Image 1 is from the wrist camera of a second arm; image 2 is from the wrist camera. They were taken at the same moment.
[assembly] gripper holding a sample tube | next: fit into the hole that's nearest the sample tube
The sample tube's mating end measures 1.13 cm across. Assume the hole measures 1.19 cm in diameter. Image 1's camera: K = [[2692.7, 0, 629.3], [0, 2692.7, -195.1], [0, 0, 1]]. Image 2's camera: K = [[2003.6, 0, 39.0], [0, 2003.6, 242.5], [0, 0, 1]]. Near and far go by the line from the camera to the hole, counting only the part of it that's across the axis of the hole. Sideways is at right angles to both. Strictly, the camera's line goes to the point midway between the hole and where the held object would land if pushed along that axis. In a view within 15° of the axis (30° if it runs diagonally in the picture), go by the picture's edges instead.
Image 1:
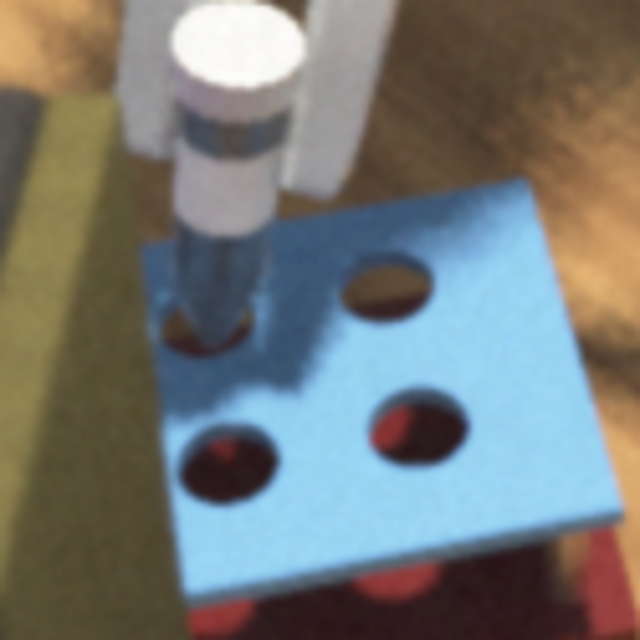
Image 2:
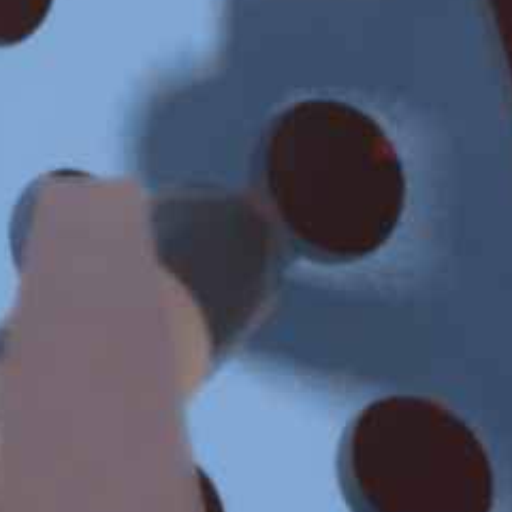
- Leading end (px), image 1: (212, 338)
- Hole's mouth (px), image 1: (205, 319)
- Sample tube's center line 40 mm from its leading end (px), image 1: (235, 83)
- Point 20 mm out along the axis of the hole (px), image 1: (189, 202)
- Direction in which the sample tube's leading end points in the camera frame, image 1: [-0.15, 0.81, 0.57]
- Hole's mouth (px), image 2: (325, 182)
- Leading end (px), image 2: (260, 207)
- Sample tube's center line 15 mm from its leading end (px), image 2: (173, 289)
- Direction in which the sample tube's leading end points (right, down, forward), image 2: [0.46, -0.37, 0.81]
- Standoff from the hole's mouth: 1.6 mm
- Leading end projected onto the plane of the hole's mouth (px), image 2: (270, 202)
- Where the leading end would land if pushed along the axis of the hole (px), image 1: (213, 347)
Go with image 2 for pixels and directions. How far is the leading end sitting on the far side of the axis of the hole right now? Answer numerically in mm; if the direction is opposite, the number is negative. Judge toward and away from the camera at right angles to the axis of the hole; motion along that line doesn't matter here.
4.6
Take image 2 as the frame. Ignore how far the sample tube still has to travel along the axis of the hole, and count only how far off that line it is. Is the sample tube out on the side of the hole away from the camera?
Yes
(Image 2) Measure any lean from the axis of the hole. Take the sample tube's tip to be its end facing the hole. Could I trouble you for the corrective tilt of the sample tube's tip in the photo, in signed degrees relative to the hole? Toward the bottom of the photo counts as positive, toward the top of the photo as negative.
+9°
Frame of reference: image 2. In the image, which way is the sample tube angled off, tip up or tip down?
Tip up
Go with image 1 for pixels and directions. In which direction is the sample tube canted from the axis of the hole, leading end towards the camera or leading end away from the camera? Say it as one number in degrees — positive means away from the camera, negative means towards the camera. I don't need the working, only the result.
-1
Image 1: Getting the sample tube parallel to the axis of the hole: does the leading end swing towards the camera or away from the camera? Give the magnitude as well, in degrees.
Away, 1 degree
